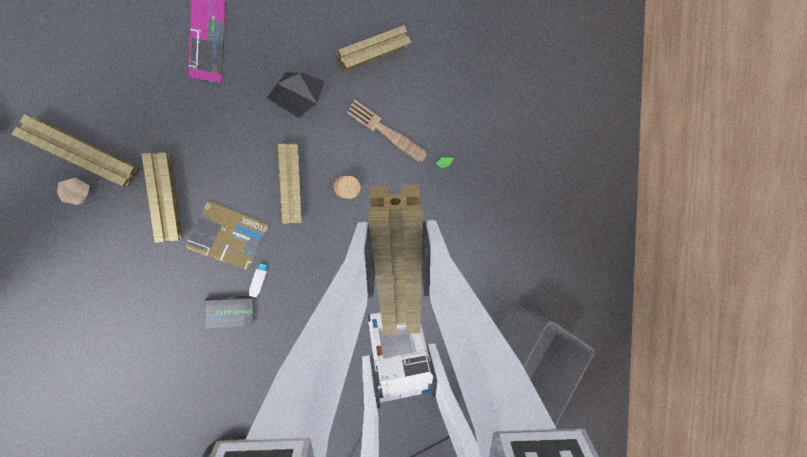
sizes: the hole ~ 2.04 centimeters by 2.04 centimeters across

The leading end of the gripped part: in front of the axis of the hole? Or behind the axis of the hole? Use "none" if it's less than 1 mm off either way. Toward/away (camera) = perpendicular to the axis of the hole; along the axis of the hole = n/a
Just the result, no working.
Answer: none
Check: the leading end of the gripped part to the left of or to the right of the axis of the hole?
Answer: Right
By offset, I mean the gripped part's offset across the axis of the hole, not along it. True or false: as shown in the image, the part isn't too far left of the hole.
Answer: True
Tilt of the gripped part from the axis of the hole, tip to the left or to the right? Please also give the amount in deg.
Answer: 1.1° right
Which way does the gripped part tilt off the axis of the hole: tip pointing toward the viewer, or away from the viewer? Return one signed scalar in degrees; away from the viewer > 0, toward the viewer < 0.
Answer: -0.3
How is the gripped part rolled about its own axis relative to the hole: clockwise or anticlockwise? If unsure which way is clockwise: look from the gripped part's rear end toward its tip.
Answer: Clockwise
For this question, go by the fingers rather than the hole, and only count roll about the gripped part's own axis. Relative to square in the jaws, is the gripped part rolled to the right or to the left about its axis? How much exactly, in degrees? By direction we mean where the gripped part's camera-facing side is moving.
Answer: 0.0°
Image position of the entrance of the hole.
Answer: (396, 339)
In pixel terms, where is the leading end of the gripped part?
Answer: (401, 317)
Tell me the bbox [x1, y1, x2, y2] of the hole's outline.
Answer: [378, 322, 416, 358]
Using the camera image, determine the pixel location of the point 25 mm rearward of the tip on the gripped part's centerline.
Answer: (400, 292)
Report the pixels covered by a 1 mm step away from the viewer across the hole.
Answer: 1.5
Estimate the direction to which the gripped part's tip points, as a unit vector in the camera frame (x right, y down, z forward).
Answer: [0.02, 0.70, 0.71]
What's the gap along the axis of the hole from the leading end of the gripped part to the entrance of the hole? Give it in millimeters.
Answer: 25 mm
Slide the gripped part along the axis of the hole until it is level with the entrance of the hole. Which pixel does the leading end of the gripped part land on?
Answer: (401, 339)
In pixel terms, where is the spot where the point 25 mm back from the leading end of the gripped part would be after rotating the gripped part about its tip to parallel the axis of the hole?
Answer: (400, 292)
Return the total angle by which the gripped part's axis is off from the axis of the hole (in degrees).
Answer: 1.1
